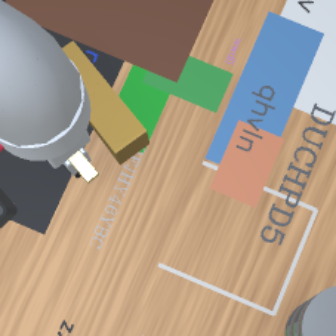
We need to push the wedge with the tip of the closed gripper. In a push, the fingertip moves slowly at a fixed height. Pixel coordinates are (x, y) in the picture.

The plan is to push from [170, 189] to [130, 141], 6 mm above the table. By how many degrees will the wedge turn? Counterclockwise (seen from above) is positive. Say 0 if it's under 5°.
0
